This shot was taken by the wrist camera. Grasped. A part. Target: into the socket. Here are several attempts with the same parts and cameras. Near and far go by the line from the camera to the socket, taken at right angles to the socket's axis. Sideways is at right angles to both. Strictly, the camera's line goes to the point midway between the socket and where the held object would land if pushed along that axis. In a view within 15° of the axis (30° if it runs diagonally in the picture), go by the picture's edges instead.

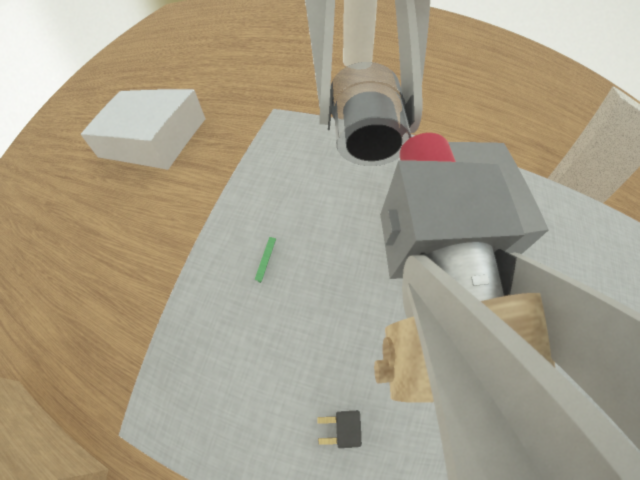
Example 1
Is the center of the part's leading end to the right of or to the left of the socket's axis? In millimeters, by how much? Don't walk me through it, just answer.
right, 21.9 mm
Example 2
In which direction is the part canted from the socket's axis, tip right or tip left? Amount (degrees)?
left, 2.8°
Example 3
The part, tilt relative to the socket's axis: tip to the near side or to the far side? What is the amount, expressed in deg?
far side, 1.3°
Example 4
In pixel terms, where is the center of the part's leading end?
(423, 149)
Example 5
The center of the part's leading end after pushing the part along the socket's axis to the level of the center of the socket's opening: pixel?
(422, 142)

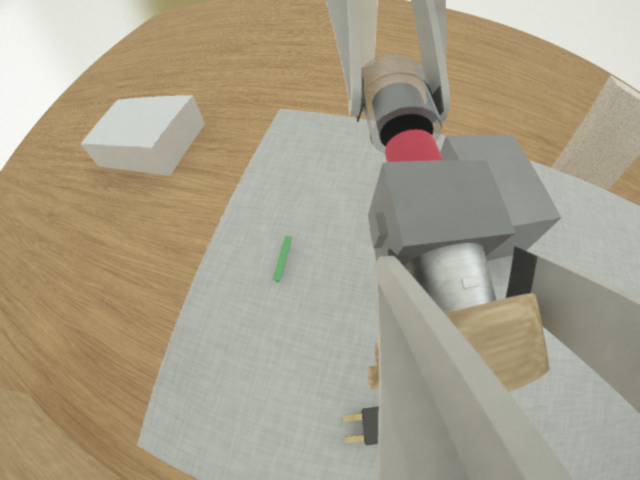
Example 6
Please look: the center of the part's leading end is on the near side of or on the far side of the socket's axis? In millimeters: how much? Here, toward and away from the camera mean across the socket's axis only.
near side, 0.7 mm
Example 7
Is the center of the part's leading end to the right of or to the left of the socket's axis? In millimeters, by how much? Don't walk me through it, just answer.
left, 0.4 mm
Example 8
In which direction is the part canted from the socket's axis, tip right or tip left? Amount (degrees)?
left, 3.4°
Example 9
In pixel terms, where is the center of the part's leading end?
(409, 147)
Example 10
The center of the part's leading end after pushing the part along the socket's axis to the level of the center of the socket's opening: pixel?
(405, 133)

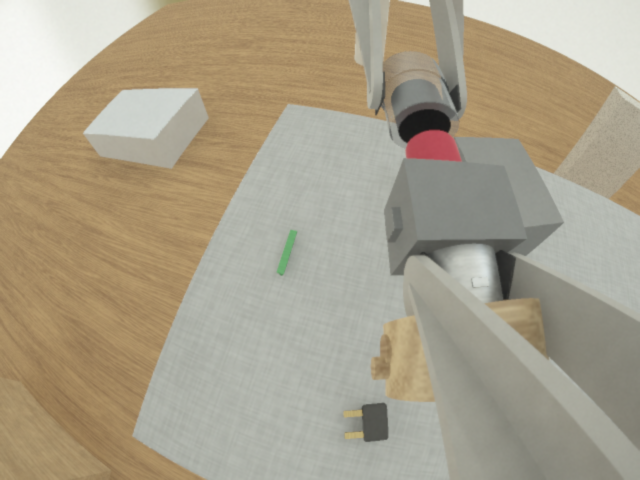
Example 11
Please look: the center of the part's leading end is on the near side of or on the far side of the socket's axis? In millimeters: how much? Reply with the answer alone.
0.0 mm
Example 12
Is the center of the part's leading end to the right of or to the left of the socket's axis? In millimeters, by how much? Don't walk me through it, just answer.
0.0 mm
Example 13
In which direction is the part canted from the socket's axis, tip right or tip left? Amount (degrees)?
0.0°
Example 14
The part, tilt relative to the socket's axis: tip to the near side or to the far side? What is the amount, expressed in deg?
0.0°
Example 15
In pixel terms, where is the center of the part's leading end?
(430, 147)
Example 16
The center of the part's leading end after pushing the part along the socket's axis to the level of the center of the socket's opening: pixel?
(424, 128)

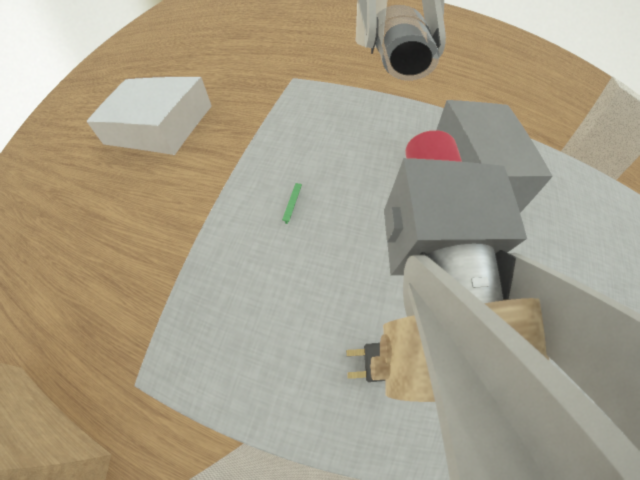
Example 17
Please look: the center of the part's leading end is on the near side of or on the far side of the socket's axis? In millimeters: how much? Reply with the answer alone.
far side, 0.4 mm
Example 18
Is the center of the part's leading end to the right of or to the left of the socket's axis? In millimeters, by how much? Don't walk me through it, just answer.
left, 4.8 mm
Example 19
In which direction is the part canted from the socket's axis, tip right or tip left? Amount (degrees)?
left, 0.9°
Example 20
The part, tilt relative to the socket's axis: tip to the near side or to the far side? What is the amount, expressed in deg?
far side, 1.0°
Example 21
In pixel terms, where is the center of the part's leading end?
(430, 147)
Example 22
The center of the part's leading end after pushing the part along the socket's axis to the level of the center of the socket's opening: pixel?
(404, 61)

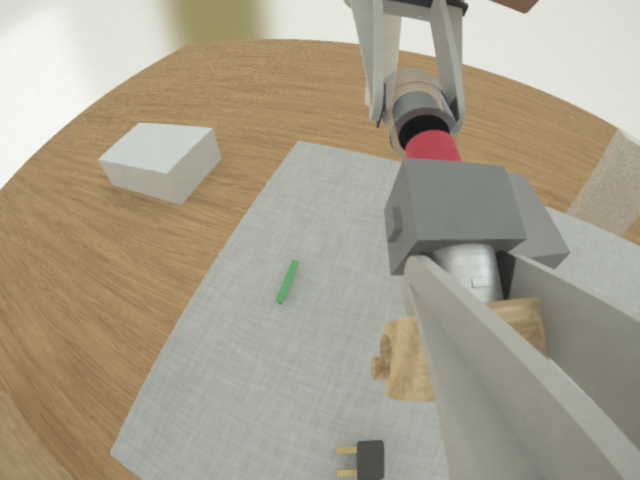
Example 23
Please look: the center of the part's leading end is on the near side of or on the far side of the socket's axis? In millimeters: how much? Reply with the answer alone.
near side, 2.5 mm
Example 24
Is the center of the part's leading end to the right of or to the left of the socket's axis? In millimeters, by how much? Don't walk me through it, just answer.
right, 1.1 mm
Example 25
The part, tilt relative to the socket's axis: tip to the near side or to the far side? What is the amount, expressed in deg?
near side, 10.0°
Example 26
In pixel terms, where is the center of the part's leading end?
(430, 147)
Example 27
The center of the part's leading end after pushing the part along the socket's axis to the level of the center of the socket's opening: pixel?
(425, 132)
